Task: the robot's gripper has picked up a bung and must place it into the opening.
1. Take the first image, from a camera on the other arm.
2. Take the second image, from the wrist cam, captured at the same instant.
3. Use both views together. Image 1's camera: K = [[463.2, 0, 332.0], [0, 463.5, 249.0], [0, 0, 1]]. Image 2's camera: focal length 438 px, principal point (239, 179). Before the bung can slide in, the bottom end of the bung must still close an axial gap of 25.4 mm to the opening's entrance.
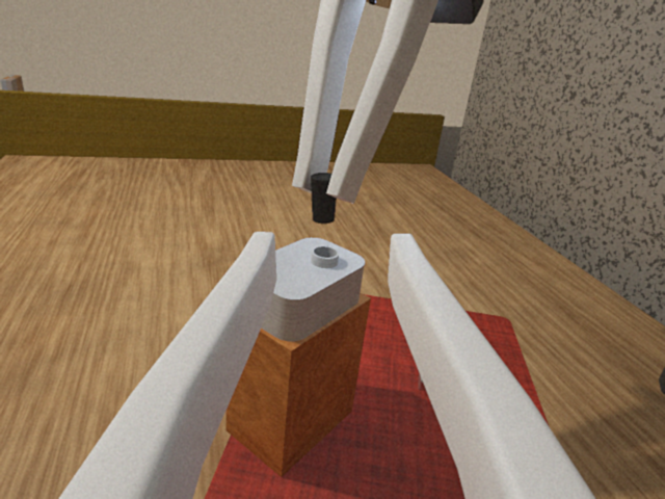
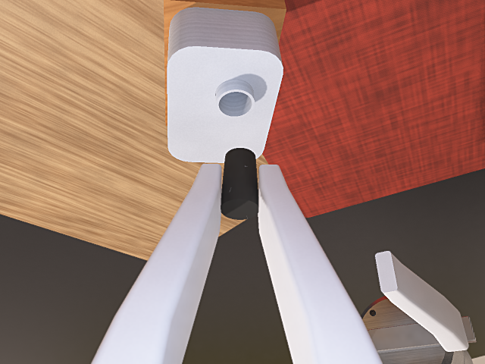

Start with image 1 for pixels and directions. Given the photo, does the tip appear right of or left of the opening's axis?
Left
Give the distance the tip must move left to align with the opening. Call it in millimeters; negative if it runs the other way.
-3
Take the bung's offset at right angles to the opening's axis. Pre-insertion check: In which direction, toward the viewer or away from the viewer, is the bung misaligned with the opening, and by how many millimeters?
Toward the viewer, 7 mm
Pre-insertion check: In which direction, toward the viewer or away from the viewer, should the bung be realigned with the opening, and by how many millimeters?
Away from the viewer, 7 mm
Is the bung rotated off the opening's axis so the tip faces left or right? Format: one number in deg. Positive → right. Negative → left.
5
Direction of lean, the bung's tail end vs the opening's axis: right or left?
Left
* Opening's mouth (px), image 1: (325, 252)
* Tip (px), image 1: (323, 219)
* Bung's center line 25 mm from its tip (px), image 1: (324, 179)
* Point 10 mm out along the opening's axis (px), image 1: (326, 238)
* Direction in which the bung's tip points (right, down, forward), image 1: [-0.03, 0.90, 0.44]
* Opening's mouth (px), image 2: (235, 104)
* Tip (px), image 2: (240, 157)
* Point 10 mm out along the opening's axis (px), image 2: (236, 120)
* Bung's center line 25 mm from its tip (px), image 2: (239, 205)
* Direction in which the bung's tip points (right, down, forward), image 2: [0.01, -0.81, 0.58]
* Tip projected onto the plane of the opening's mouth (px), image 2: (236, 116)
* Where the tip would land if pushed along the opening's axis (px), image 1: (319, 256)
